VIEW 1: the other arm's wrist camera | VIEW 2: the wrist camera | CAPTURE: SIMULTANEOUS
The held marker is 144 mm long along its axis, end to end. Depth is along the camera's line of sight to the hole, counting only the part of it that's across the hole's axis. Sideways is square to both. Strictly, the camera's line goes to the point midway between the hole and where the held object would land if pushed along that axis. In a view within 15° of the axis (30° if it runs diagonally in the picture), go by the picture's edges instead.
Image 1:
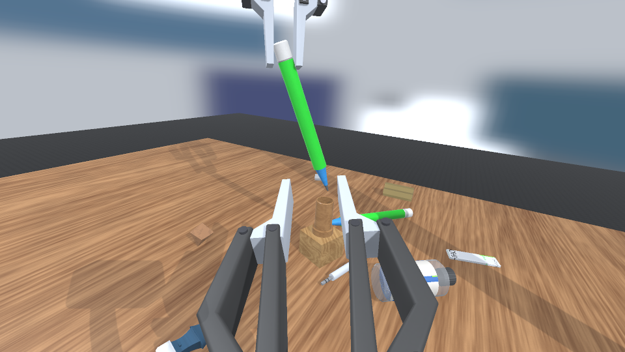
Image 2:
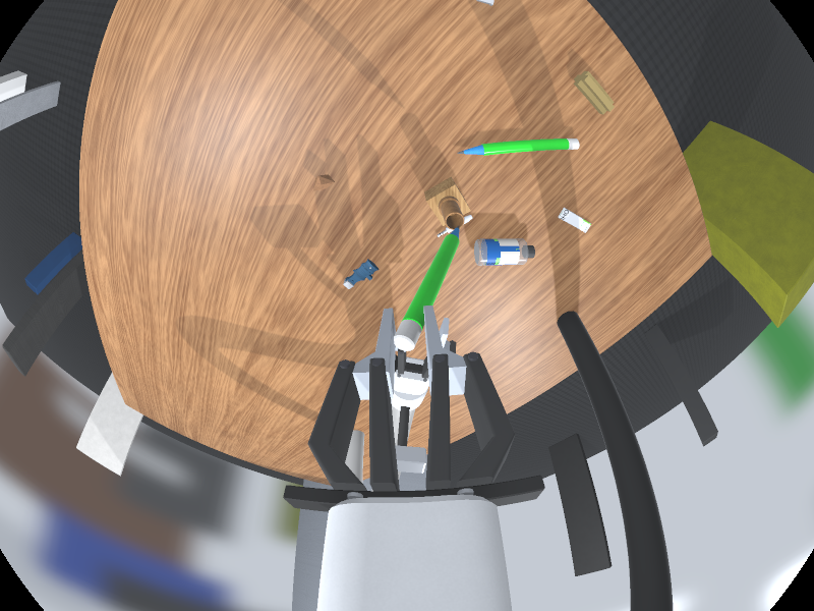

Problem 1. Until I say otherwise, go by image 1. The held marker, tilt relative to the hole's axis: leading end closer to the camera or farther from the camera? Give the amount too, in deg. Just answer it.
7° farther
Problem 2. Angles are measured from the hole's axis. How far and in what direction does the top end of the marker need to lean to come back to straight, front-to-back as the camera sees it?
7° away from the camera
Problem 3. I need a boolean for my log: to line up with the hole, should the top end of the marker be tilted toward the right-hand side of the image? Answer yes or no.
yes
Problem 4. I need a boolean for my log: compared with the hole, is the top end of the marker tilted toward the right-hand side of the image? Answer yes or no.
no
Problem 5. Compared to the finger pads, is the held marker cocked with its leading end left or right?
right
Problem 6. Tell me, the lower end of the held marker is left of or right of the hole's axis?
right
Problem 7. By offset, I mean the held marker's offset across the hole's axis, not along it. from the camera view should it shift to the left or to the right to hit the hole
to the left
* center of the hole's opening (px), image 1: [325, 200]
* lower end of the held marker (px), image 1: [327, 190]
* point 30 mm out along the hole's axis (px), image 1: [327, 173]
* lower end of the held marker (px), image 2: [458, 226]
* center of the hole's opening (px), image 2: [454, 221]
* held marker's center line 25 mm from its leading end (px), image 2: [452, 239]
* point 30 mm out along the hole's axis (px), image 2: [460, 236]
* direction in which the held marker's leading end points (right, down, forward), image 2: [0.34, -0.65, 0.67]
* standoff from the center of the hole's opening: 10.8 mm
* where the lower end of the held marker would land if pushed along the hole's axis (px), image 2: [456, 221]
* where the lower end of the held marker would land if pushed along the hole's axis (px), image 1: [326, 200]
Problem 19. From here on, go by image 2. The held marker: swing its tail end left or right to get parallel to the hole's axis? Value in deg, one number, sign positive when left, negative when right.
-21
